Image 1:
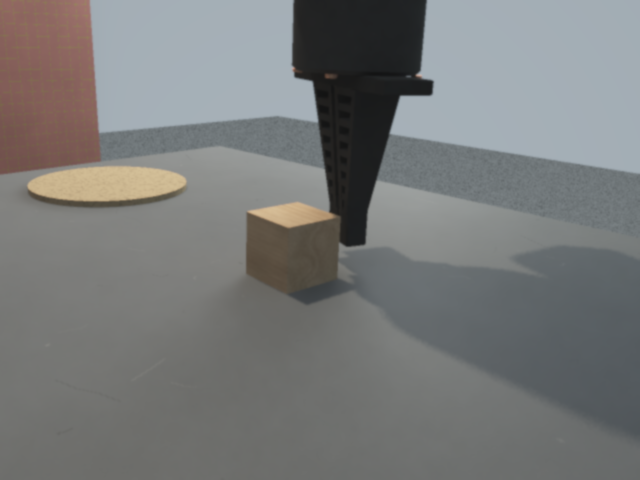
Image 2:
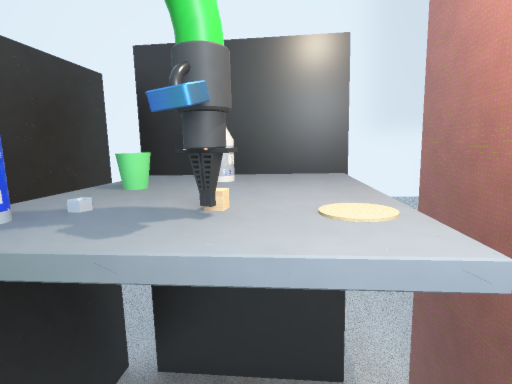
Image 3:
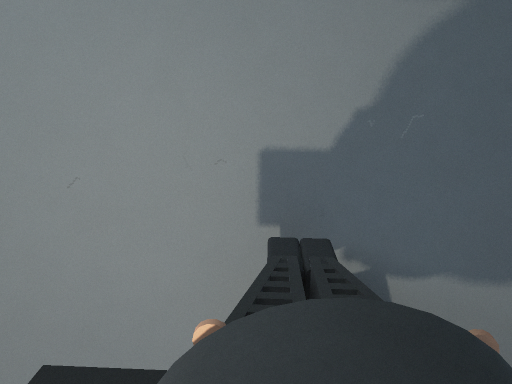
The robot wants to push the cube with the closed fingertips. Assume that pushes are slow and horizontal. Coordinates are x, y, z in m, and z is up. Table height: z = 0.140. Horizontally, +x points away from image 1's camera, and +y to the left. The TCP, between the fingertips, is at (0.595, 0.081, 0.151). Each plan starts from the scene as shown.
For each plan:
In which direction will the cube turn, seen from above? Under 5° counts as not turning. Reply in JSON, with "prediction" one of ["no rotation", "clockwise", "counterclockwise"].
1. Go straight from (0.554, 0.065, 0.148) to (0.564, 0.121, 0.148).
{"prediction": "clockwise"}
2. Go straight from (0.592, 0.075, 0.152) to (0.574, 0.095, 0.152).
{"prediction": "clockwise"}
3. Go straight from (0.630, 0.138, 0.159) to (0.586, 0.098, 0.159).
{"prediction": "clockwise"}
